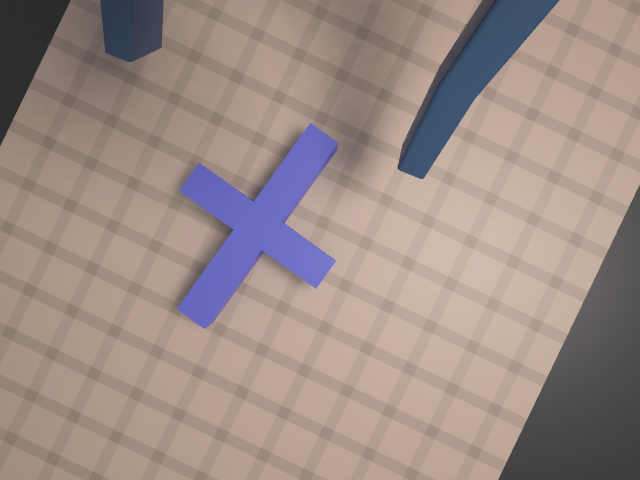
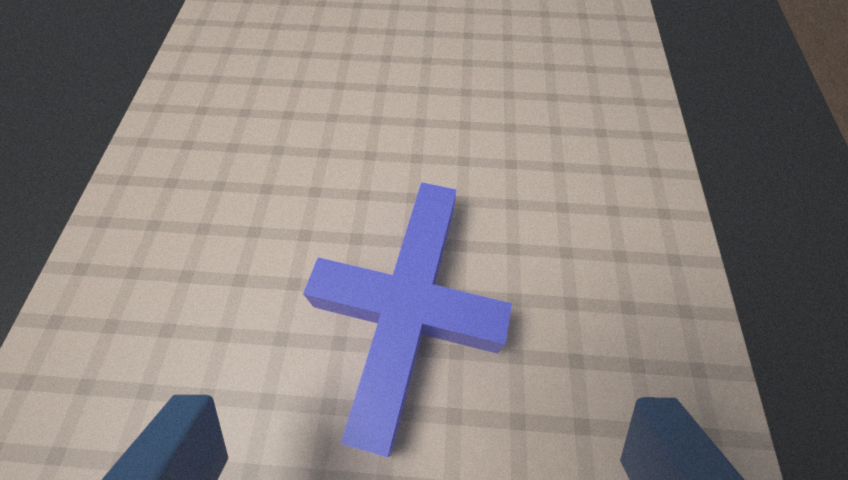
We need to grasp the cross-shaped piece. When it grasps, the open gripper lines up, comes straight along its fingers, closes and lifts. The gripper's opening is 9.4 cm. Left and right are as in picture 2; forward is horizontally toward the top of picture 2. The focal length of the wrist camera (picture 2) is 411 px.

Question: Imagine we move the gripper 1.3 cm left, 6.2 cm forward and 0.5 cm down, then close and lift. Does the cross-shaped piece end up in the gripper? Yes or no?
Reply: No
